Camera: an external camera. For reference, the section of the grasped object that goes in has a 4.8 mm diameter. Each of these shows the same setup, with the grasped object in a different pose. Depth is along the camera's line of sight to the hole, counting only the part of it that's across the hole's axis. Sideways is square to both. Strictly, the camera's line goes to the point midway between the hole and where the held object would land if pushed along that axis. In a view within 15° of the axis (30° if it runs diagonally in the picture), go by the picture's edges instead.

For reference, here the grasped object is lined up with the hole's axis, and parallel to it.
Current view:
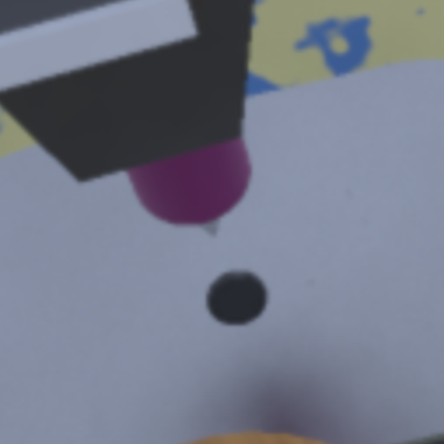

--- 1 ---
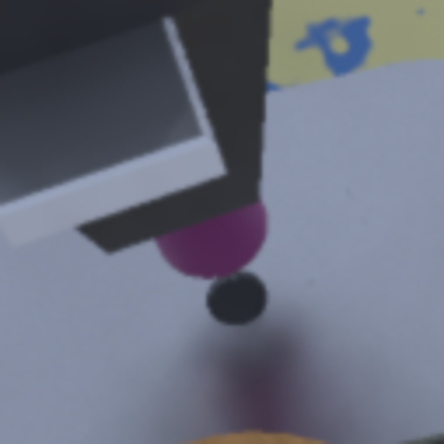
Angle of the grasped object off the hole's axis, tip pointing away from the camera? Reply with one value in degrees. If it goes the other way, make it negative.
2
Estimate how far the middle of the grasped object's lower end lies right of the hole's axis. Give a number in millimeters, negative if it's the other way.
0.5
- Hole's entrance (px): [237, 297]
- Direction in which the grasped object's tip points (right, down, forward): [0.04, 0.33, 0.94]

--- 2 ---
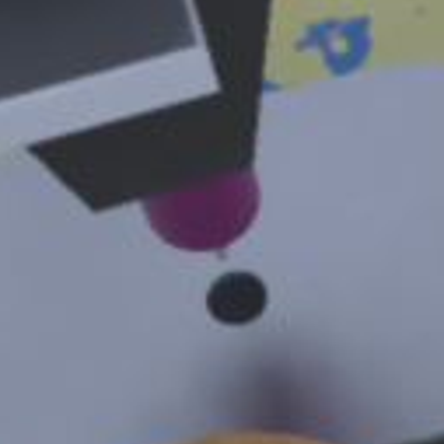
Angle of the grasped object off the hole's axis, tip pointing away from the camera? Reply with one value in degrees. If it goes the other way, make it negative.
0
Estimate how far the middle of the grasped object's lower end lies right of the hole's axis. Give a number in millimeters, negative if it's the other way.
0.1
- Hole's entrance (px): [237, 297]
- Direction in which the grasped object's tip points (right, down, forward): [0.01, 0.36, 0.93]

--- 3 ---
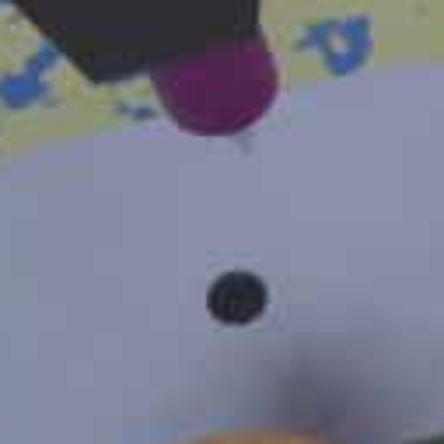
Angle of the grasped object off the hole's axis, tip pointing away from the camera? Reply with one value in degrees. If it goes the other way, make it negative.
-1
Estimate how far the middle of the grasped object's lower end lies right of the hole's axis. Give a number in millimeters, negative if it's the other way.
6.9
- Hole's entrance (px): [237, 297]
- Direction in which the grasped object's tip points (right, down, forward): [0.08, 0.37, 0.93]

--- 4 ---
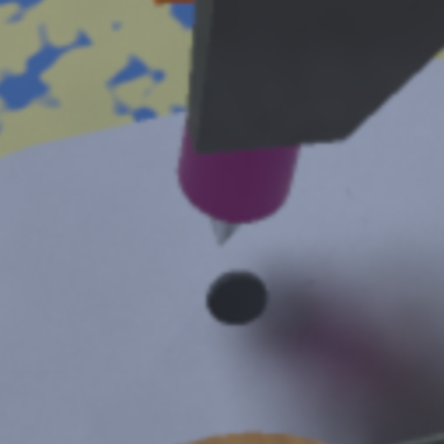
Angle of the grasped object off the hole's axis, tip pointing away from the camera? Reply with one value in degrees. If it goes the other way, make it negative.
-1
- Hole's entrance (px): [237, 297]
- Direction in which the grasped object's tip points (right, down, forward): [-0.25, 0.46, 0.85]
